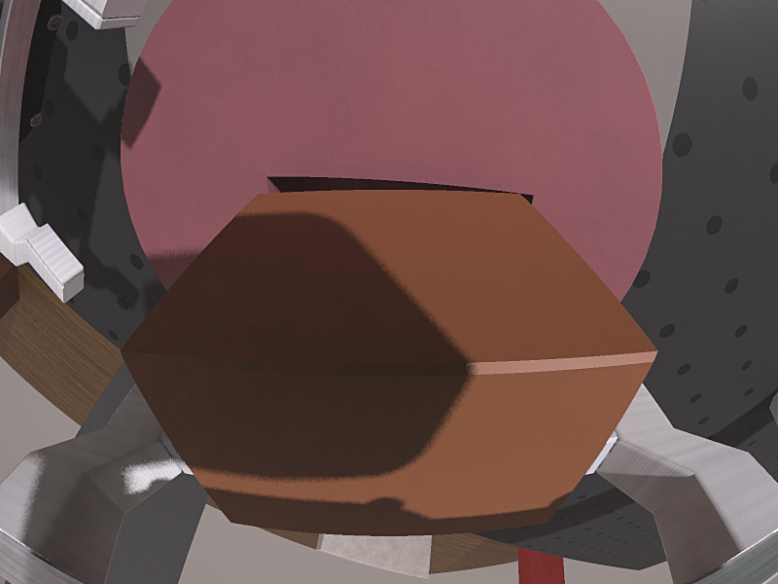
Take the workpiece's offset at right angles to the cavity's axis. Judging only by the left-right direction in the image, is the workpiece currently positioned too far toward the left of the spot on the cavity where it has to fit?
Yes
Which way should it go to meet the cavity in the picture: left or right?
Right
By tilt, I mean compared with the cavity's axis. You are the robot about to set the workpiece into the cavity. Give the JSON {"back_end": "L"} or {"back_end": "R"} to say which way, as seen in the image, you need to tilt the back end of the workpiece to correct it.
{"back_end": "L"}
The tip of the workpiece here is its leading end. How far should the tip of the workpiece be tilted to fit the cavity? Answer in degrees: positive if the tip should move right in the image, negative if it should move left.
+6°
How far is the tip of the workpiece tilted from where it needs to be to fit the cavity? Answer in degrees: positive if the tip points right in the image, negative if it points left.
-6°
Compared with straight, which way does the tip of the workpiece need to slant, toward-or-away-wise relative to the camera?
Toward the camera
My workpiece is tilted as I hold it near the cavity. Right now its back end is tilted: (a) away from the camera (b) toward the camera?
b
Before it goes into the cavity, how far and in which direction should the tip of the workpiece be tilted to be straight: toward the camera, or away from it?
6° toward the camera
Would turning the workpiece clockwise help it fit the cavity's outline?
Yes.
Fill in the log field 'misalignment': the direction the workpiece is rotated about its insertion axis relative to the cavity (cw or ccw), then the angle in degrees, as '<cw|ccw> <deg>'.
ccw 2
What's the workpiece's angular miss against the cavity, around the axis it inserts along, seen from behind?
2 degrees counterclockwise
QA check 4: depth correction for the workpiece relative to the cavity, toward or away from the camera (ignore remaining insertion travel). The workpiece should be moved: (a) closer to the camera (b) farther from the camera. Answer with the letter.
b
